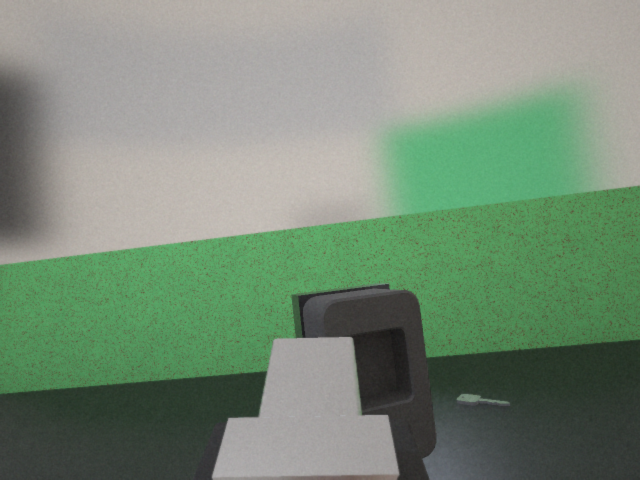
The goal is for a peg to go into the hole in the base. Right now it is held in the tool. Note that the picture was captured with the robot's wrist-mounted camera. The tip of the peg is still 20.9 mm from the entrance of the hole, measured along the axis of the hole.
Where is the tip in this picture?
(314, 370)
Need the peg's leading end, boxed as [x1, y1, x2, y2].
[272, 336, 353, 401]
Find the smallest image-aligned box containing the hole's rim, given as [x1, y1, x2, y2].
[338, 327, 413, 413]
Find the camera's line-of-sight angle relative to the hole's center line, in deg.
26
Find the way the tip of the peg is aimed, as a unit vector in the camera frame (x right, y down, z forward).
[0.01, -0.38, 0.93]
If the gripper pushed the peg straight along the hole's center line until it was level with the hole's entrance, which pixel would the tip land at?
(302, 360)
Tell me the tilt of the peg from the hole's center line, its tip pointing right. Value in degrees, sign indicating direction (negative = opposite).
14
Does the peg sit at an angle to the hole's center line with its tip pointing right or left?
right
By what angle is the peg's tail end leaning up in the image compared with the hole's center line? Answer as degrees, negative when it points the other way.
-28
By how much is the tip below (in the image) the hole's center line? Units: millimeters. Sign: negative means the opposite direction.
-6.1
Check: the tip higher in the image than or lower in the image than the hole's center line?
higher
